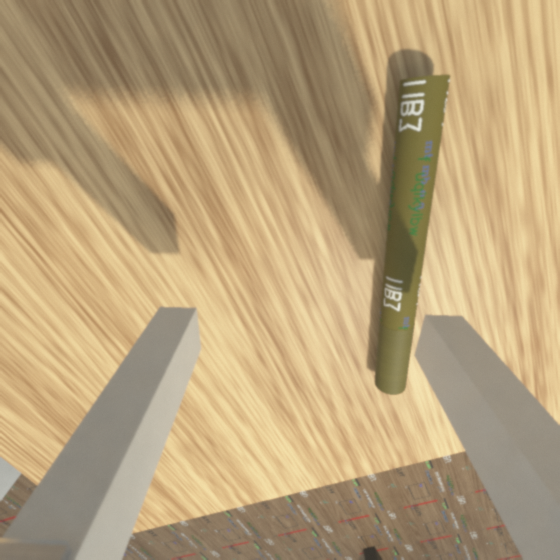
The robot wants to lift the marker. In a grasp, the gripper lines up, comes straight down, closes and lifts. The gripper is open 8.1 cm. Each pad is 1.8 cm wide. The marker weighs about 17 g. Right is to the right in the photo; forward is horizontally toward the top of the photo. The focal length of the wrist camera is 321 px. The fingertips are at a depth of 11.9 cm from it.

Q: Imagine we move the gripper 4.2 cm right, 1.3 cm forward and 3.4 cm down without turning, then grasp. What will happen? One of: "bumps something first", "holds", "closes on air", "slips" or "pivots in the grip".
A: holds

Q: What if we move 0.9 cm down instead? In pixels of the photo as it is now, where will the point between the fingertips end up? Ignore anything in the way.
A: (307, 317)

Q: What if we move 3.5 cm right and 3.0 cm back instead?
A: (389, 393)

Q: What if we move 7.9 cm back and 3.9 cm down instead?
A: (299, 402)

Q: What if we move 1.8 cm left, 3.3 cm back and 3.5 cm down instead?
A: (266, 344)

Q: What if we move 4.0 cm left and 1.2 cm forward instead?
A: (196, 302)

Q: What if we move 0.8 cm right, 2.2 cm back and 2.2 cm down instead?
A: (321, 342)

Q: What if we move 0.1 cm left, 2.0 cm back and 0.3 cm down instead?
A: (303, 367)
